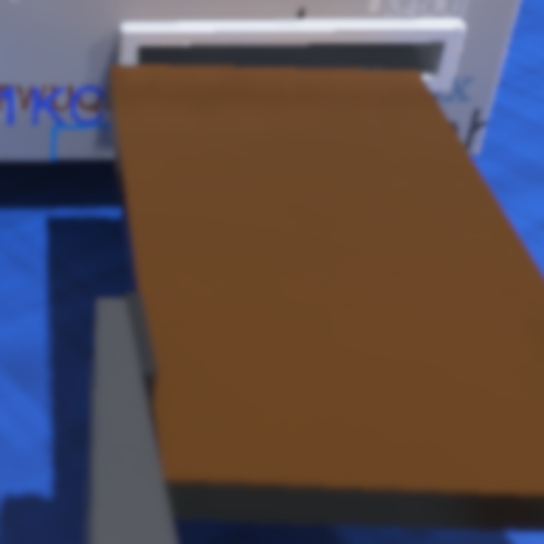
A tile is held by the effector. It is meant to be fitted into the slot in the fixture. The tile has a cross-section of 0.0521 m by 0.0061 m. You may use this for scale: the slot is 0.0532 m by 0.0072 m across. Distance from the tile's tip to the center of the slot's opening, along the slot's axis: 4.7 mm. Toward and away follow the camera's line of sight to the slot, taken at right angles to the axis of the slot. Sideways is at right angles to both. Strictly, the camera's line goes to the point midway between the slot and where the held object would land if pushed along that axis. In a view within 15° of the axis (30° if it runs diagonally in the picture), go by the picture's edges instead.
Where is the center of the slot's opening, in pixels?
[288, 61]
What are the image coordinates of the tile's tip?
[260, 82]
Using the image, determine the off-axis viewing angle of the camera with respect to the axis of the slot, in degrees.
31
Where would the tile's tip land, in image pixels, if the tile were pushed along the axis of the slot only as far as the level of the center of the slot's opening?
[254, 70]
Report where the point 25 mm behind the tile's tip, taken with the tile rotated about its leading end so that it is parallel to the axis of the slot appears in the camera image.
[295, 158]
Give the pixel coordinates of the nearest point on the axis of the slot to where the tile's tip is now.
[295, 74]
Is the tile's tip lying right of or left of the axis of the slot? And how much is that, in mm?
5.7 mm left
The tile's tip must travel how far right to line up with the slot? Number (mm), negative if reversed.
5.7
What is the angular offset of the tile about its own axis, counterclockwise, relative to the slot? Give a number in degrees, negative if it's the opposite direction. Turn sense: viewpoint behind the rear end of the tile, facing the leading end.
-1
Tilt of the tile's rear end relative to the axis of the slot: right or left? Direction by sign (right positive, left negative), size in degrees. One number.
-2
